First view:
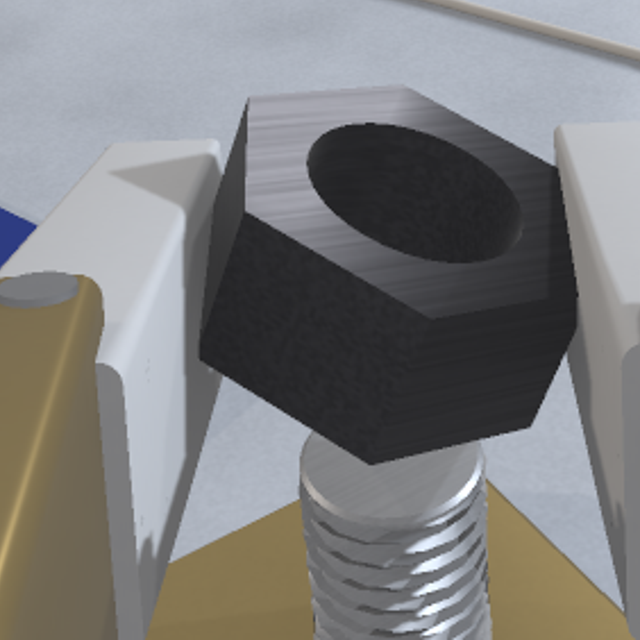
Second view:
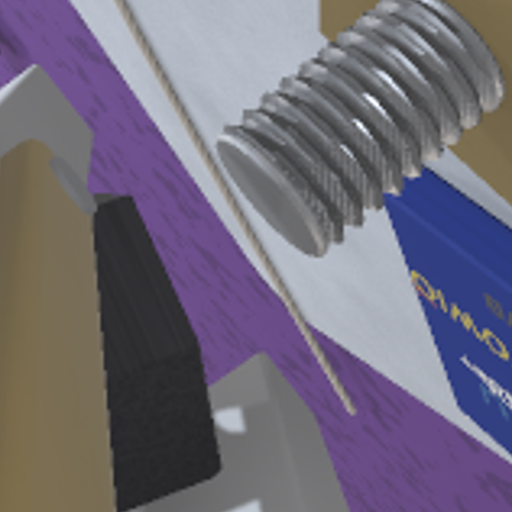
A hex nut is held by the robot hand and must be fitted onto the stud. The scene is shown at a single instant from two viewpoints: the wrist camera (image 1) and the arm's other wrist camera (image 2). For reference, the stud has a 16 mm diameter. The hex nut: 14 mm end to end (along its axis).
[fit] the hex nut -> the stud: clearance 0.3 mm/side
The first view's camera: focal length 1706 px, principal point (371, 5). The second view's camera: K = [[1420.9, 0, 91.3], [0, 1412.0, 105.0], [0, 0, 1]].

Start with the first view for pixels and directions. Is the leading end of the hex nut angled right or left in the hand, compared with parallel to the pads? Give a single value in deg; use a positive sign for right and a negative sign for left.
-21

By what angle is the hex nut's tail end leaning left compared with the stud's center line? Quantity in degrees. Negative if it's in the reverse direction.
-21

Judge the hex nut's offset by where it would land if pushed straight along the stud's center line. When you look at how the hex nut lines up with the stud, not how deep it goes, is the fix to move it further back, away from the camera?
Yes

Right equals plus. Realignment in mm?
1.7 mm

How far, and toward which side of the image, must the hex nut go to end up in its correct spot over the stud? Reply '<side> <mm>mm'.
right 1.7mm

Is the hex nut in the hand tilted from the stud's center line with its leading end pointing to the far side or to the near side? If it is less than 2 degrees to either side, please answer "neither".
neither

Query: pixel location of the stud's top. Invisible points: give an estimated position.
(390, 454)

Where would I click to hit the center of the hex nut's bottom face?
(360, 330)

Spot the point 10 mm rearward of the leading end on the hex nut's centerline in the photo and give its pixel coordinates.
(400, 228)

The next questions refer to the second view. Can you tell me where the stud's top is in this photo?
(266, 198)

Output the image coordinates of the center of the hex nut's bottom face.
(157, 325)

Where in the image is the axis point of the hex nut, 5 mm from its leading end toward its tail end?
(106, 343)

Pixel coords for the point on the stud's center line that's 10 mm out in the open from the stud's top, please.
(187, 264)

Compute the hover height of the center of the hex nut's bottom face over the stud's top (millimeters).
16.2 mm

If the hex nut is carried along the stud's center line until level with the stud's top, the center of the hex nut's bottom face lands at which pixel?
(289, 213)

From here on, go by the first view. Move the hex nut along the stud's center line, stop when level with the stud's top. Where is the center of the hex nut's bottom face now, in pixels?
(372, 489)
